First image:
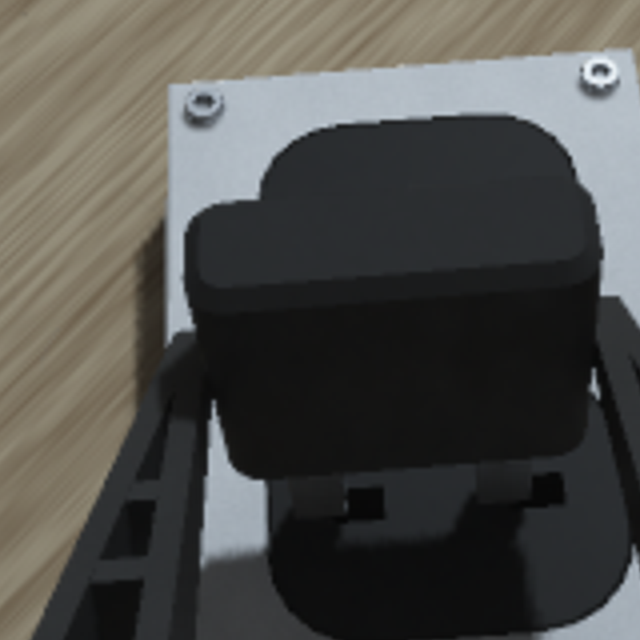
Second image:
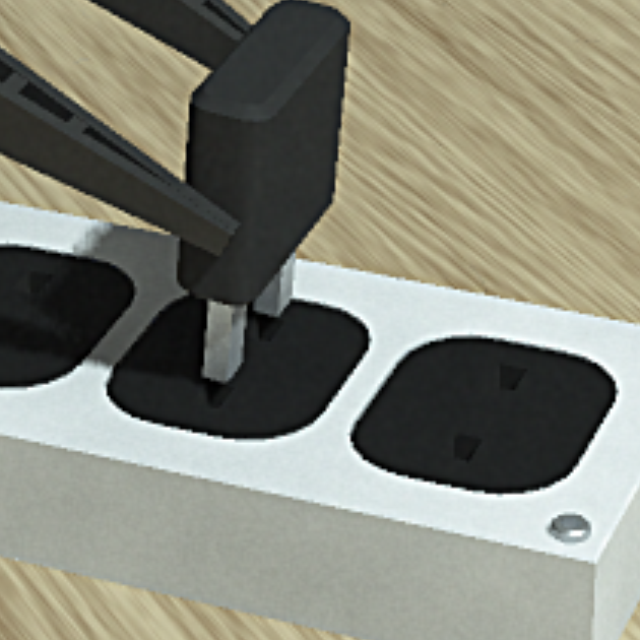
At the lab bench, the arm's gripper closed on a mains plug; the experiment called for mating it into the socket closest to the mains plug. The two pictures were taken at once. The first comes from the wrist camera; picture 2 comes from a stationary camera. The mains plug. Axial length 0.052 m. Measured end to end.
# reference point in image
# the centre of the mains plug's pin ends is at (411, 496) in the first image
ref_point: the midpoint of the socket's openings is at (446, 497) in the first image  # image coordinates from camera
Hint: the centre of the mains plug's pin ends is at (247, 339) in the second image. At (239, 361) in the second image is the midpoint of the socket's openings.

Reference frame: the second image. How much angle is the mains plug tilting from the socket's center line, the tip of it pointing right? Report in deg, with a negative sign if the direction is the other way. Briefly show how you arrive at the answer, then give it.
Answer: Tip at (247, 339)
50 mm back along its center line: (271, 61)
If it were straight, that would be at (246, 56)
The difference has a component of 24.9 px right
At about 6.54 px/mm, that's 24.9 / 6.54 = 3.8 mm
Its rear end leans asin(3.8 / 50) = 4° that way, so its tip points left
Final answer: -4
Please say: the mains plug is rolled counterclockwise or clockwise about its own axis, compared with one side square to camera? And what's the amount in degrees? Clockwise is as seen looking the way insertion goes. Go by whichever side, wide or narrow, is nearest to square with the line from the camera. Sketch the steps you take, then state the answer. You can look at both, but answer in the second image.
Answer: Across its tip, its midline runs from (235, 336) to (259, 342)
Square to the camera, that would run from (235, 338) to (260, 340)
So it's rolled about 19° clockwise
Final answer: 19 deg clockwise
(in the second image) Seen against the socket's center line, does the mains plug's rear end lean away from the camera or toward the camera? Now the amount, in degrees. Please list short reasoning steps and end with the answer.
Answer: Tip at (247, 339)
50 mm back along its center line: (271, 61)
If it were straight, that would be at (246, 56)
The difference has a component of 3.8 px toward the camera
At about 2.91 px/mm, that's 3.8 / 2.91 = 1.3 mm
Its rear end leans asin(1.3 / 50) = 1° that way, so its tip points away from the camera
Final answer: 1 deg toward
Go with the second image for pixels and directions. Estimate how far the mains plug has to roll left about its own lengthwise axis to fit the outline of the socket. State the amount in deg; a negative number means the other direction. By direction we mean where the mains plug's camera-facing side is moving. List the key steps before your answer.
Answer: Across its tip, its midline runs from (235, 336) to (259, 342)
Matched to the socket, that would run from (235, 336) to (259, 342)
So it's rolled about 0°
Final answer: 0
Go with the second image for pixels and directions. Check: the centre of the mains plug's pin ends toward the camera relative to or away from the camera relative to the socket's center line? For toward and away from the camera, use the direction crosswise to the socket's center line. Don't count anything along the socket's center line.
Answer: away
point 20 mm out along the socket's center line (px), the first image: (444, 424)
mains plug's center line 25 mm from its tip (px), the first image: (402, 385)
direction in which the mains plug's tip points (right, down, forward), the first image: [0.04, 0.60, 0.80]
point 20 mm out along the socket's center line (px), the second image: (238, 250)
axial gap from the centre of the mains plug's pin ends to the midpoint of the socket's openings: 1.6 mm
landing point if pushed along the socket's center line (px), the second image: (247, 348)
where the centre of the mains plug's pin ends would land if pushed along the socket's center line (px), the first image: (412, 502)
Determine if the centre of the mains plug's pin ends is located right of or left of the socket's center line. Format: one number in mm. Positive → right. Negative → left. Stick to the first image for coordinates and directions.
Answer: -4.2
